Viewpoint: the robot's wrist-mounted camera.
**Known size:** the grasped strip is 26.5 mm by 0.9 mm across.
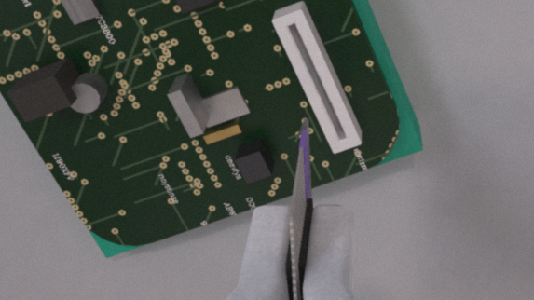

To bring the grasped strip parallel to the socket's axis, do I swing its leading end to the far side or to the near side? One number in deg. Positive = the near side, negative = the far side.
0
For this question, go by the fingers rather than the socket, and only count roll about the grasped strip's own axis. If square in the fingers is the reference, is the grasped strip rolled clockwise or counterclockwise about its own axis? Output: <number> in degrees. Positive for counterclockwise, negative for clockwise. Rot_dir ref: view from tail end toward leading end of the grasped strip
0
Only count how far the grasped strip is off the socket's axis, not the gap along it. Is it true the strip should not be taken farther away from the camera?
Yes
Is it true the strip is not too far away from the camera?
No
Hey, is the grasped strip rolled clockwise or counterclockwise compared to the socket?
Clockwise
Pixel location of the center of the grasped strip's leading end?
(308, 182)
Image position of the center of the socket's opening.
(318, 84)
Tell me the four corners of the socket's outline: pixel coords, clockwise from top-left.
(287, 26), (294, 24), (347, 138), (340, 140)
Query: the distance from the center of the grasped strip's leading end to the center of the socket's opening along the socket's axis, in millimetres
17.2 mm
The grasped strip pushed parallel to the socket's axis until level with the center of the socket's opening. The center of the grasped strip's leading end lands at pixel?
(314, 136)
